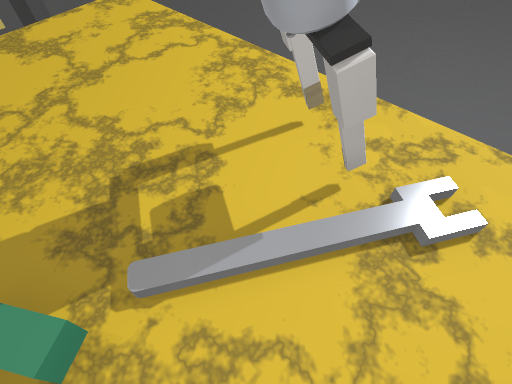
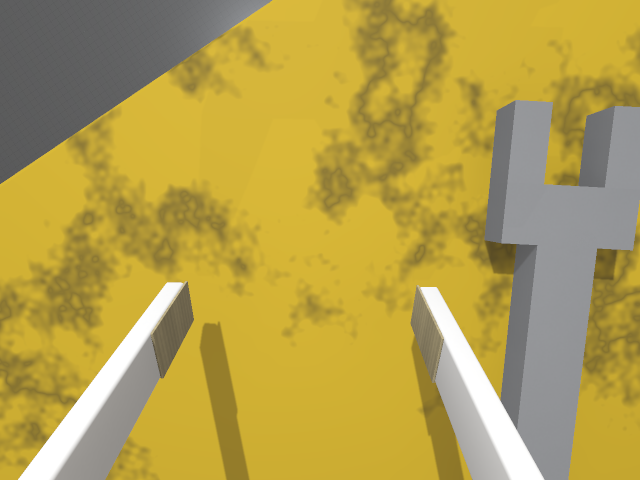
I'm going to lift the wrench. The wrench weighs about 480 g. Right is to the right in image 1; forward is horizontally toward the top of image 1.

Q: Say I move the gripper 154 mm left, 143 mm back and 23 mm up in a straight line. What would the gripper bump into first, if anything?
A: Nothing
